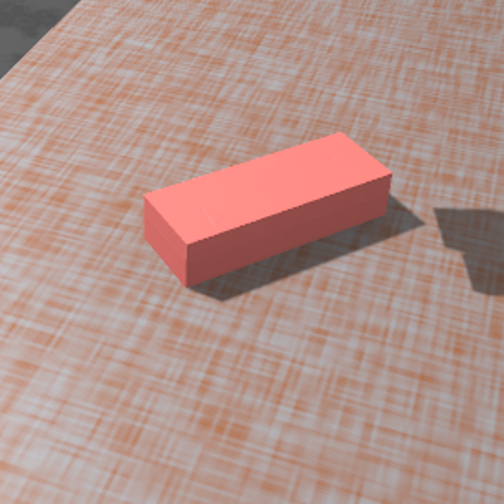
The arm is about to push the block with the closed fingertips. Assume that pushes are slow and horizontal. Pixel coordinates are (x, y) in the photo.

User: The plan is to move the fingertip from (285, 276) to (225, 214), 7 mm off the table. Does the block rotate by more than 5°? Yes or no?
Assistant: Yes
